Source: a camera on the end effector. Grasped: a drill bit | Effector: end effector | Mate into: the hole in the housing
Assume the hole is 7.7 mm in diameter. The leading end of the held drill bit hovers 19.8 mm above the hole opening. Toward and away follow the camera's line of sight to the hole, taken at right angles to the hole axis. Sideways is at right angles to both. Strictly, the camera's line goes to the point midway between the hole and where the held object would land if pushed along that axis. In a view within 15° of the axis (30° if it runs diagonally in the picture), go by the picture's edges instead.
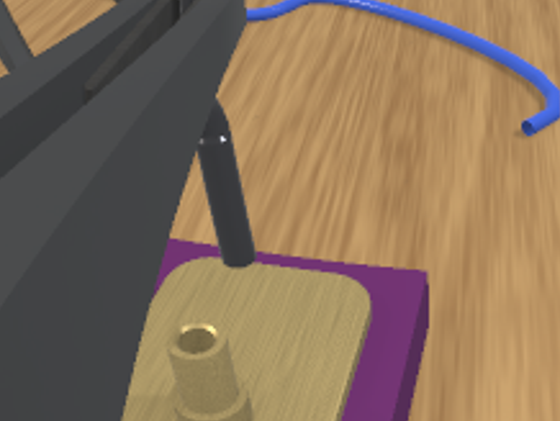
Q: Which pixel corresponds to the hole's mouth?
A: (195, 338)

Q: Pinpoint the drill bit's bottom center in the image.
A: (239, 260)

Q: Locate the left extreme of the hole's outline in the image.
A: (177, 340)

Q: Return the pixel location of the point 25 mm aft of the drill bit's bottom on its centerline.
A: (215, 147)

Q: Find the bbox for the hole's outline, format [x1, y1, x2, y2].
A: [177, 325, 214, 350]

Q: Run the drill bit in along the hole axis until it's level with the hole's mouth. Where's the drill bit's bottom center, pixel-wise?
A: (253, 335)

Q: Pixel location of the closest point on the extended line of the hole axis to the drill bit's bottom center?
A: (179, 263)

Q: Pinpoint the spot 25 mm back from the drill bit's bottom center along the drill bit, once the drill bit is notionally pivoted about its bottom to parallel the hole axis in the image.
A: (223, 149)

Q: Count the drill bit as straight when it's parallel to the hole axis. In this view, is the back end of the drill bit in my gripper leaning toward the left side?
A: Yes

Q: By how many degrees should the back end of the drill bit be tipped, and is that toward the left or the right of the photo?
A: 3°, toward the right.

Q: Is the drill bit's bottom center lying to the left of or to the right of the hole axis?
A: right

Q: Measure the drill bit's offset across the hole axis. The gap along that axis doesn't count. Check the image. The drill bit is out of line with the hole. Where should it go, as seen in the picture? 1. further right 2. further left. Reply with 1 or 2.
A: 2

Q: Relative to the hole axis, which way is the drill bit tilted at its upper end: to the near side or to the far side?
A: far side

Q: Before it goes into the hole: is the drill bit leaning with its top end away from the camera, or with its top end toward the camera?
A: away
